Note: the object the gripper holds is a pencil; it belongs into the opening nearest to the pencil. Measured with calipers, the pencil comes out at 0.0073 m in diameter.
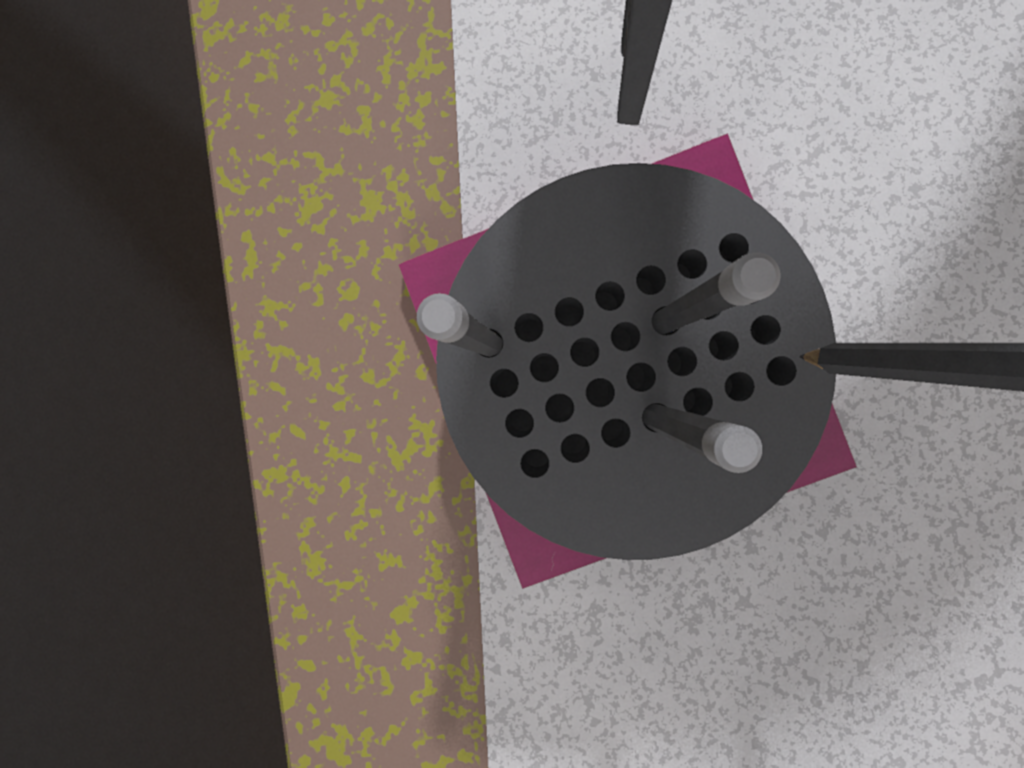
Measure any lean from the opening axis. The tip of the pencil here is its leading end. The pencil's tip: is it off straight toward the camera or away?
Toward, by 5°.
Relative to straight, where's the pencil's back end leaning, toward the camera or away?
It's leaning away from the camera.
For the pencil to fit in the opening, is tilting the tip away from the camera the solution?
Yes
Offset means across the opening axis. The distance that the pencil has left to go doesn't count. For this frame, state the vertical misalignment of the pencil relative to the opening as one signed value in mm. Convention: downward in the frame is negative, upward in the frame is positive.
+3.4 mm
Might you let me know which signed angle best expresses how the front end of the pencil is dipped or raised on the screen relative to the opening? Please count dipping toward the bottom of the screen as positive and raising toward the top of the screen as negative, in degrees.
-3°
